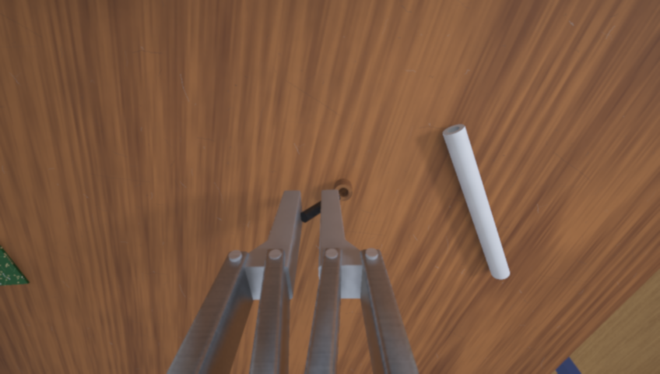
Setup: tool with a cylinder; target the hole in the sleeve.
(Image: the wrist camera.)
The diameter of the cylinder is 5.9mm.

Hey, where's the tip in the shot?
(336, 196)
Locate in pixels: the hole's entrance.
(343, 192)
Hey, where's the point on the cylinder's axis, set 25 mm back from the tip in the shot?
(309, 213)
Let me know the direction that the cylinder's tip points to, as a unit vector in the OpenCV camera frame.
[0.58, -0.33, 0.74]
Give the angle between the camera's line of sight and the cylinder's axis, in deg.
42 deg
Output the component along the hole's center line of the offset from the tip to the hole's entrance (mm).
6.9 mm
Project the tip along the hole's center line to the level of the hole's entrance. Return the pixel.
(336, 191)
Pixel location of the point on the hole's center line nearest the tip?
(343, 198)
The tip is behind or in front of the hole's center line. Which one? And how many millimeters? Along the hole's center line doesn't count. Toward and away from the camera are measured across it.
in front, 0.9 mm
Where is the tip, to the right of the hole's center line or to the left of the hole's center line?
left
